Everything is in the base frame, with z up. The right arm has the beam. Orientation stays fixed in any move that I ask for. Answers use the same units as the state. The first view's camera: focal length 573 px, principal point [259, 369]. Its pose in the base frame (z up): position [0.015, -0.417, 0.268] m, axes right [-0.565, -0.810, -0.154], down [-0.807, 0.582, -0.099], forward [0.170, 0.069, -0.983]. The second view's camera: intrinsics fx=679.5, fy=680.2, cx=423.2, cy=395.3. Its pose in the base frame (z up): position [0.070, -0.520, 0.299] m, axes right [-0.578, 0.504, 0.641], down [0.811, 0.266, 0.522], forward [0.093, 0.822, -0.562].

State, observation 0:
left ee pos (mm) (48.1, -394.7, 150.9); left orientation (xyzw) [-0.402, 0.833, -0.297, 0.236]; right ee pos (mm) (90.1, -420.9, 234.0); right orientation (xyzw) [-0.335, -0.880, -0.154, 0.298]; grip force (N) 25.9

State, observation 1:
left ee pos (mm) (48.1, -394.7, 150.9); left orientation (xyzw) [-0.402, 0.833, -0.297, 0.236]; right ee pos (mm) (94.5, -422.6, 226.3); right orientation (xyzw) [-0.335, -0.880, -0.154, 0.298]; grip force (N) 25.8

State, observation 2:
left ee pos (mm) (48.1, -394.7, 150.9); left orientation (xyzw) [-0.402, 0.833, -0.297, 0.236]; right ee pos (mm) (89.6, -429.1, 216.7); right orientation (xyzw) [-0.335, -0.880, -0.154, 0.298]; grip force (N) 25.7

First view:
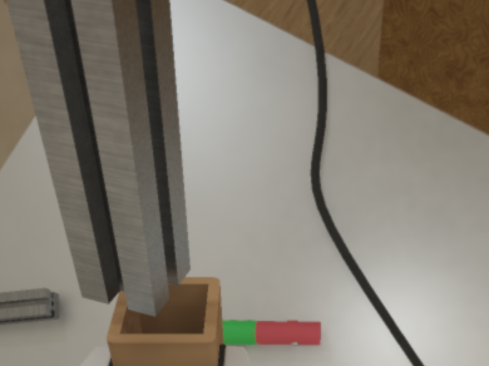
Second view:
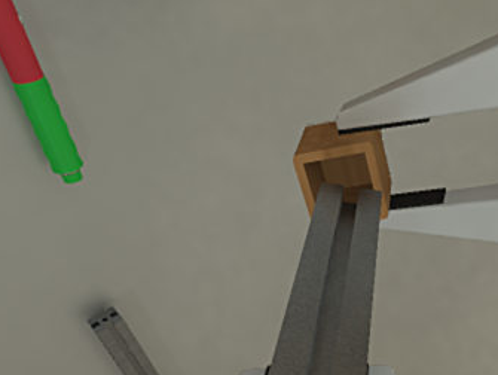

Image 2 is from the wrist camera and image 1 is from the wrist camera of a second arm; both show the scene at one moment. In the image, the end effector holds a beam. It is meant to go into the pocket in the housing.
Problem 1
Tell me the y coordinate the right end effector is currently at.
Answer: -429.1
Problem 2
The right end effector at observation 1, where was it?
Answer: (94.5, -422.6, 226.3)
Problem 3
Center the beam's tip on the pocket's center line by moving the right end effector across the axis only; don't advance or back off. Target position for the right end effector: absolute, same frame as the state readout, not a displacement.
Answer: (88.1, -433.2, 215.1)
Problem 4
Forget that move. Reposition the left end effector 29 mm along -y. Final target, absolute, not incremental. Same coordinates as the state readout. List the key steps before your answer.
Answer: Now at (48.1, -394.7, 150.9)
Move by (0.0, -29.0, 0.0)
x: 48.1 + 0.0 = 48.1
y: -394.7 - 29.0 = -423.7
z: 150.9 + 0.0 = 150.9
Final answer: (48.1, -423.7, 150.9)
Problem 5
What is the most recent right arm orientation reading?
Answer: [-0.335, -0.880, -0.154, 0.298]
